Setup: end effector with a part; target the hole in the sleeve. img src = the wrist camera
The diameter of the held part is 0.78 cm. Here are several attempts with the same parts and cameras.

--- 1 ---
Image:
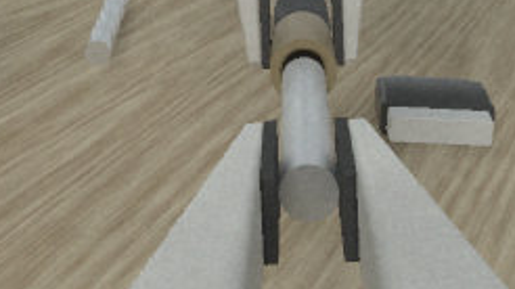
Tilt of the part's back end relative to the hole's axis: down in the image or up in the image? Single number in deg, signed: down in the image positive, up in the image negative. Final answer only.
0.0
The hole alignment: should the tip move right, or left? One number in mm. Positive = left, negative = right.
0.0
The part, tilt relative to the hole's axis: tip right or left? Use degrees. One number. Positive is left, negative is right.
0.0
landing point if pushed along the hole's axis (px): [303, 71]

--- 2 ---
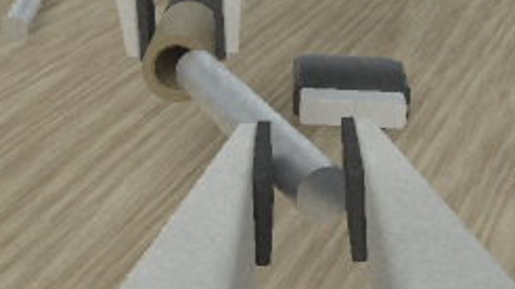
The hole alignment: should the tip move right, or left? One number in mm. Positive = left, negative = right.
3.5
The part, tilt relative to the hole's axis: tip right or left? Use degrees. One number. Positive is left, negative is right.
20.4
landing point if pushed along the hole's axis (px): [197, 68]

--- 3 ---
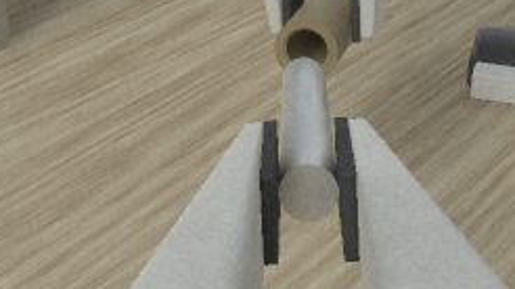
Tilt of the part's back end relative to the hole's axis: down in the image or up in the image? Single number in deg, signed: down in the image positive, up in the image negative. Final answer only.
-7.3
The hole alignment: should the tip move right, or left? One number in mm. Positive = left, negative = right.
2.7
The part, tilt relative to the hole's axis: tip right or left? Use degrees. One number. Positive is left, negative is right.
16.0
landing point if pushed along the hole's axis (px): [319, 56]

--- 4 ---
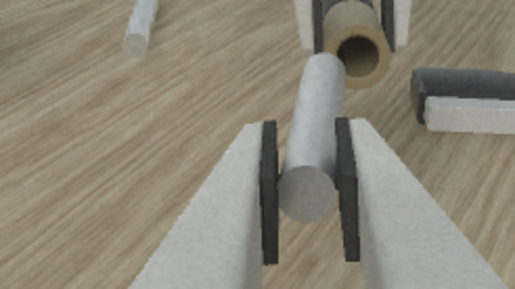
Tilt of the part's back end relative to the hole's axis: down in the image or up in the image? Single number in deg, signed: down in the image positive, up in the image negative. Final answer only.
1.2
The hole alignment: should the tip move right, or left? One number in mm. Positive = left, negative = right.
-6.7
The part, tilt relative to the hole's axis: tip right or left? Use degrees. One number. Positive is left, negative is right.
-4.0
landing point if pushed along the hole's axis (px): [322, 59]

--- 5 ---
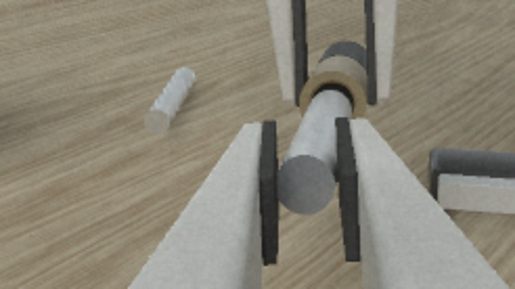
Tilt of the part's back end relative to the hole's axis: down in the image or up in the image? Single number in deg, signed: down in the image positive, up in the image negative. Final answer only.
0.0
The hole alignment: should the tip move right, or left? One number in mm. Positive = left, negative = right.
0.0
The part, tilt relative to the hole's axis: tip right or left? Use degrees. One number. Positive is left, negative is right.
0.1
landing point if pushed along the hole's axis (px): [332, 105]
